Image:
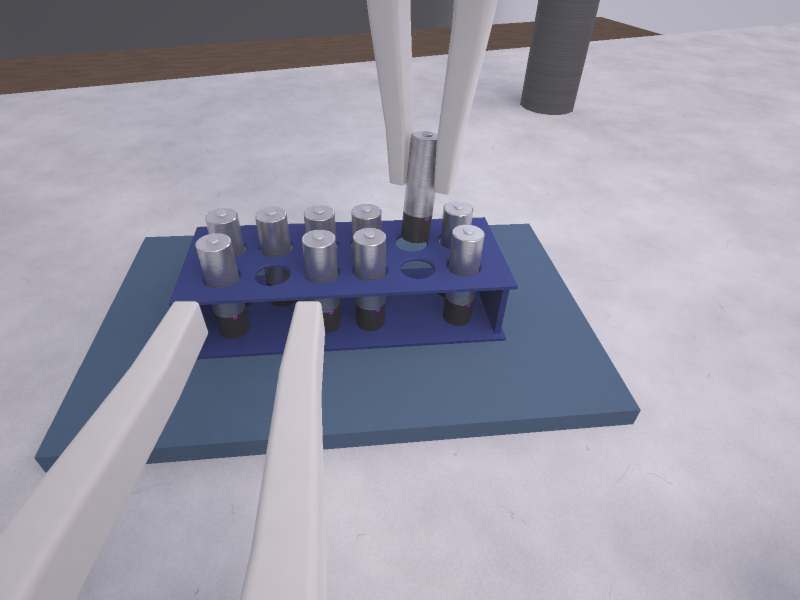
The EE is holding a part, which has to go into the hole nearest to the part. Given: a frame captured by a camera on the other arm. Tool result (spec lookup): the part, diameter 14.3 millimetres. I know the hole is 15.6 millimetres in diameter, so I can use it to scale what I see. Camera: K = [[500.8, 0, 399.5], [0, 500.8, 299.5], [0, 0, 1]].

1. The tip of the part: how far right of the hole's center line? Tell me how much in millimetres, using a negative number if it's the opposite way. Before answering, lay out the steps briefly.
Lower end at (415, 237), hole at (411, 241)
Gap along the axis ≈ 0.9 mm
Pushed straight in, it lands at (414, 238)
Its miss has a component of 3.5 px right
Scale that way ≈ 2.02 px/mm
Offset = 3.5 / 2.02 = 1.7 mm
Final answer: 1.7
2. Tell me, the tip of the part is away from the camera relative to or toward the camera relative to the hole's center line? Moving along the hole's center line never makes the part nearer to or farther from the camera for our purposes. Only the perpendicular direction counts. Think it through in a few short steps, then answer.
Lower end at (415, 237), hole at (411, 241)
Gap along the axis ≈ 0.9 mm
Pushed straight in, it lands at (414, 238)
Its miss has a component of 3.3 px away from the camera
Scale that way ≈ 1.1 px/mm
Offset = 3.3 / 1.1 = 3.0 mm
Final answer: away
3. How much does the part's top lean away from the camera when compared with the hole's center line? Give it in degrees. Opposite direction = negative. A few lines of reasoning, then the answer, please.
If it were straight, the part would be seen about 58° from end-on
It's seen about 64° from end-on
Its top leans 64 - 58 = 6° away from the camera, so its lower end points toward the camera
Final answer: 6
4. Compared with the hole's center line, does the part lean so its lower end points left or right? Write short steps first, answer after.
Lower end at (415, 237)
50 mm back along its center line: (427, 135)
If it were straight, that would be at (420, 139)
The difference has a component of 6.5 px right
At about 2.28 px/mm, that's 6.5 / 2.28 = 2.9 mm
Its top leans asin(2.9 / 50) = 3° that way, so its lower end points left
Final answer: left
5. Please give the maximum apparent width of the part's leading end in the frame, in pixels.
29 px
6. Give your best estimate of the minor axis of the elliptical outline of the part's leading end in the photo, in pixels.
13 px
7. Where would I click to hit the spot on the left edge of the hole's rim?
(395, 240)
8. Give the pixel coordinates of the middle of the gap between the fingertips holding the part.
(422, 182)
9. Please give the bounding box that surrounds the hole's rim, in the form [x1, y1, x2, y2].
[395, 233, 426, 250]
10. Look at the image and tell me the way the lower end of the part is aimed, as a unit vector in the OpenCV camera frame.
[-0.09, 0.83, 0.55]
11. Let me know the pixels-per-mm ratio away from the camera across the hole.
1.1
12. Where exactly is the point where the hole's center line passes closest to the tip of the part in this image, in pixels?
(411, 240)
